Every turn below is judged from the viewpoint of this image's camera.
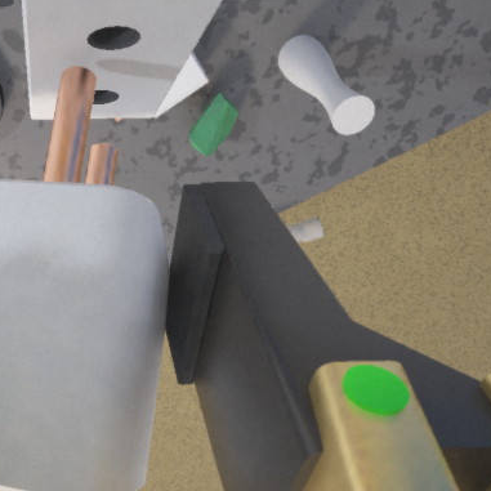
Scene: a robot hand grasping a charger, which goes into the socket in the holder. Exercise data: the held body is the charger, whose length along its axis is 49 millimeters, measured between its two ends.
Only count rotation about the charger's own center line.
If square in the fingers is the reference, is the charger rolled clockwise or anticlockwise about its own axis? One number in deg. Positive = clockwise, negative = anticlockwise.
-14.8

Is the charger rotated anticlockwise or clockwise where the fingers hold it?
Anticlockwise
